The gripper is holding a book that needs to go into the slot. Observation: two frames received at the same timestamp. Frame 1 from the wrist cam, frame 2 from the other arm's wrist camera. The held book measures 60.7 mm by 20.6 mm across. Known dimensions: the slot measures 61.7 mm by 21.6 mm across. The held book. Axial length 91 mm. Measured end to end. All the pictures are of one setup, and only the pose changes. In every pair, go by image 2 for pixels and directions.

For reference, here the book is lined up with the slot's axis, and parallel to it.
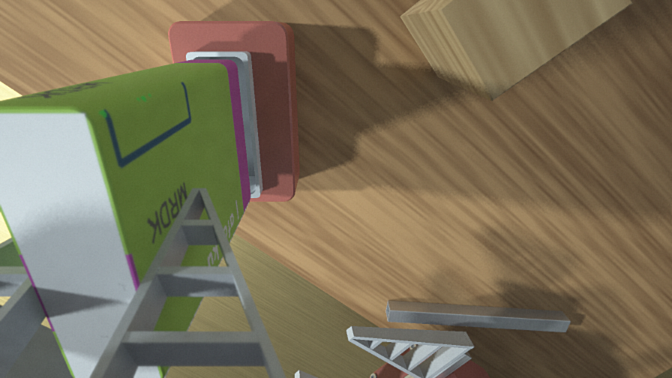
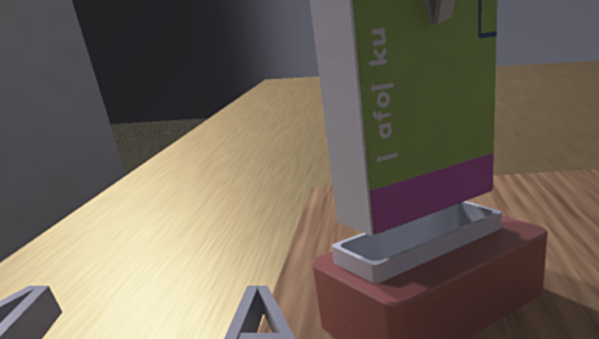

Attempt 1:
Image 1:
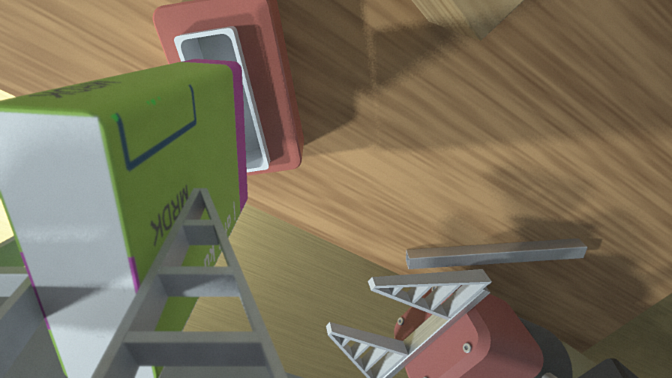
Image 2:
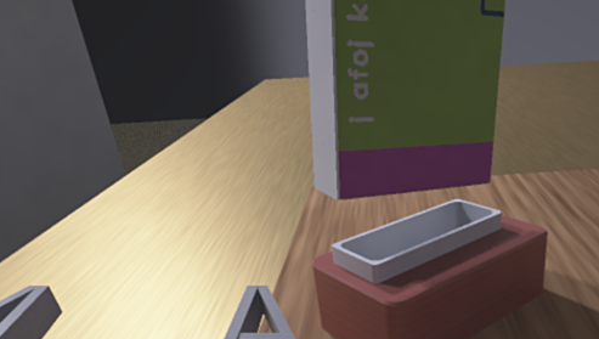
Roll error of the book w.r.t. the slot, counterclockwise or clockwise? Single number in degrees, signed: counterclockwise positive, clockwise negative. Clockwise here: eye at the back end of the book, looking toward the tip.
-11
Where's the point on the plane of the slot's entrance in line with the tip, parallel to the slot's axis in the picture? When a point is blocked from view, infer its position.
[409, 232]

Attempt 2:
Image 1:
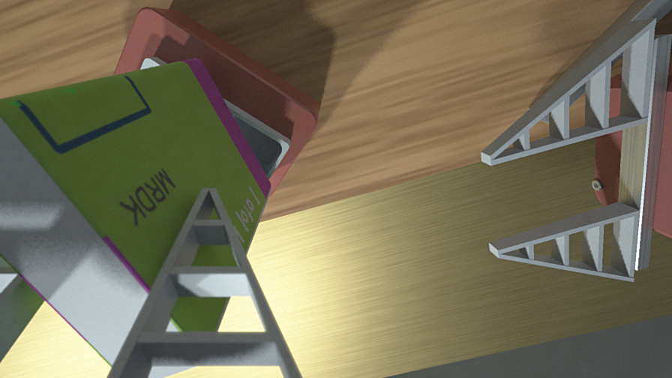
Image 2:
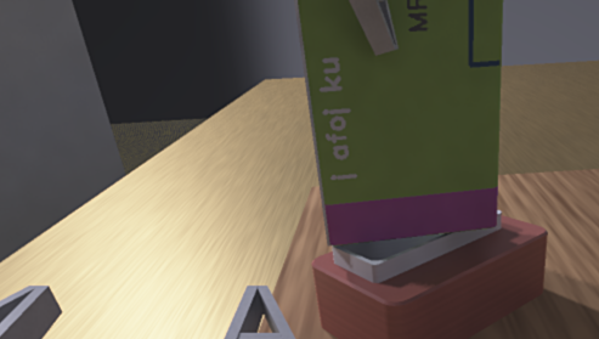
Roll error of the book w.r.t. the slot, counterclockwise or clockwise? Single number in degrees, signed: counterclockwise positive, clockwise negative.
-33
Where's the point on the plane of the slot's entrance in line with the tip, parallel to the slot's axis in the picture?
[410, 231]

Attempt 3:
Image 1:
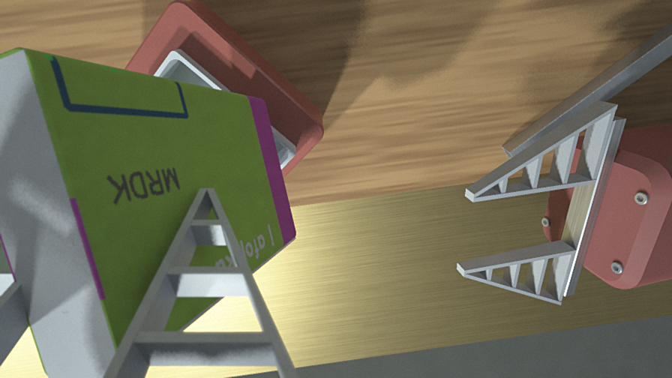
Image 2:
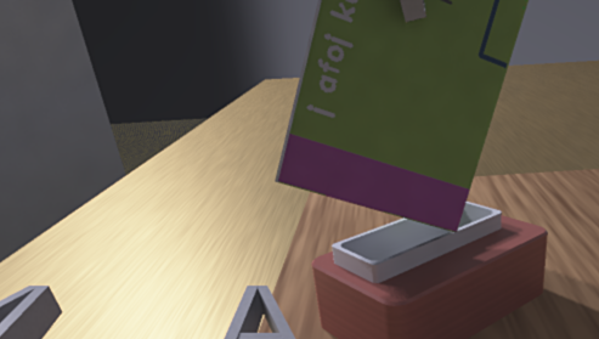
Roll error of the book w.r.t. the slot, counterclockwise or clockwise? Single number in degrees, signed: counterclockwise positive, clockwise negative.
-31
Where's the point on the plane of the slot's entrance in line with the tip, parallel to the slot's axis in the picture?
[370, 246]

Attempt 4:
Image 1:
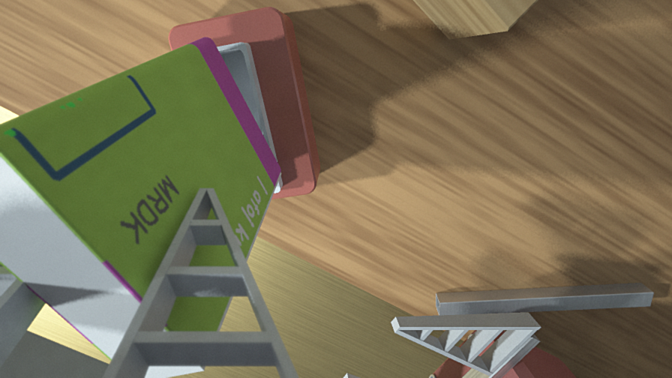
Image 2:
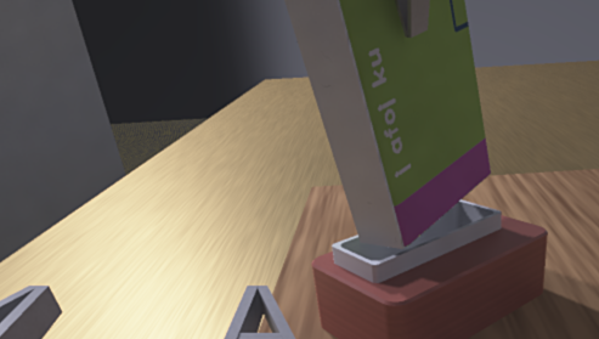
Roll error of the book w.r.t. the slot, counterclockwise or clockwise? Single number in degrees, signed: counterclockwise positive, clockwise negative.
+11
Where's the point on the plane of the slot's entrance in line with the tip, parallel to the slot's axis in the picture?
[431, 224]
